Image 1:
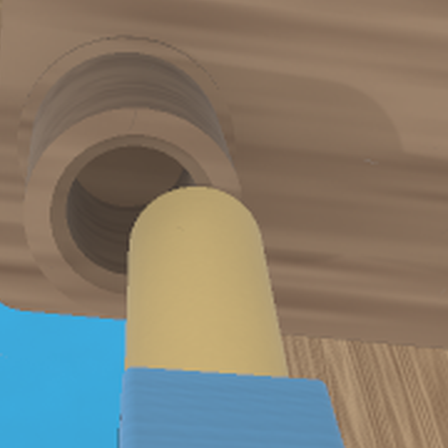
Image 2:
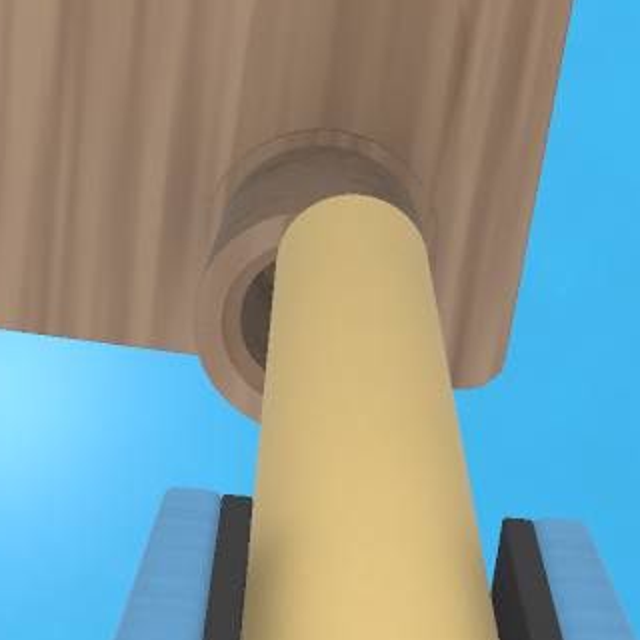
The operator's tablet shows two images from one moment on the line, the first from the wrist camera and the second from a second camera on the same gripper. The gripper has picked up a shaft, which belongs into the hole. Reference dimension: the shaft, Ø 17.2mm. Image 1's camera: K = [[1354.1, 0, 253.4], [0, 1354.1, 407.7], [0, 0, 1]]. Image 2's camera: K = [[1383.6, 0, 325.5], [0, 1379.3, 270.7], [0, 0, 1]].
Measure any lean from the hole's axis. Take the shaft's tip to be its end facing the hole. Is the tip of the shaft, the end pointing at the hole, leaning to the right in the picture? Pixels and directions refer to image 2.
No
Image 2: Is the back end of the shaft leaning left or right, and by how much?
Right, 2°
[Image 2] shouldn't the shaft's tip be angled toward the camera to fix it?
no
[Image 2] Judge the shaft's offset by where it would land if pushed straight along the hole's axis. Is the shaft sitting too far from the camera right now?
No
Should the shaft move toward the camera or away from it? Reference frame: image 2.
away
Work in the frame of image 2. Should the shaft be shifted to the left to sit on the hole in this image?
Yes
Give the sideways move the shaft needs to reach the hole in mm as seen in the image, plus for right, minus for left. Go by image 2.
-4.0 mm
